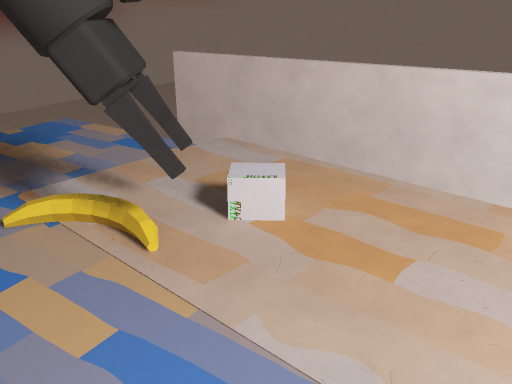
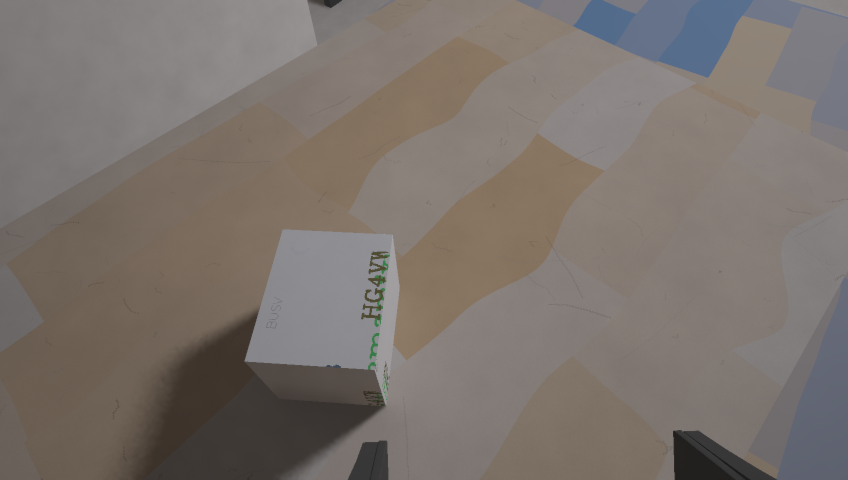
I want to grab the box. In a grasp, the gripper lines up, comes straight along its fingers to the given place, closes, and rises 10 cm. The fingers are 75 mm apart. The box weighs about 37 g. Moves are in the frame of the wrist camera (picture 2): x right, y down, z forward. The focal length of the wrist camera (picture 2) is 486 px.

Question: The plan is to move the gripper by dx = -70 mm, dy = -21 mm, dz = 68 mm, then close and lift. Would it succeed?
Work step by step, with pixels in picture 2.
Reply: Open fingertips: (227, 334) and (413, 328)
Their height above the table: 42 mm
Way in: clear.
The fingers overlap it by 13 mm from their tips.
Width at the pads: 51 mm
Once gripped, the pads press on it about 5° from head-on.
Weight: about 37 g
Center of mass: (334, 318)
The pads can hold that.
Answer: Yes

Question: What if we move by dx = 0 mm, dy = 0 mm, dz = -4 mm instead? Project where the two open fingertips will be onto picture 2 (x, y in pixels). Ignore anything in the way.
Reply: (387, 473) and (681, 463)

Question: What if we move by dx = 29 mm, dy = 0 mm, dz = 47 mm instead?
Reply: (477, 405) and (685, 397)

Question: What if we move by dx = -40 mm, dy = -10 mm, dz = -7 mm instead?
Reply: (225, 440) and (526, 429)

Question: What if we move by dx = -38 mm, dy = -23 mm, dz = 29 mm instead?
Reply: (277, 354) and (509, 346)

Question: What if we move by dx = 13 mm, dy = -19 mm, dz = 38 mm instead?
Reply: (433, 357) and (653, 349)

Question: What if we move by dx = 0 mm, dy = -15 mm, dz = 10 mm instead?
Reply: (391, 394) and (654, 385)

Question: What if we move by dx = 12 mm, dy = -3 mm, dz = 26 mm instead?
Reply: (432, 416) and (668, 408)
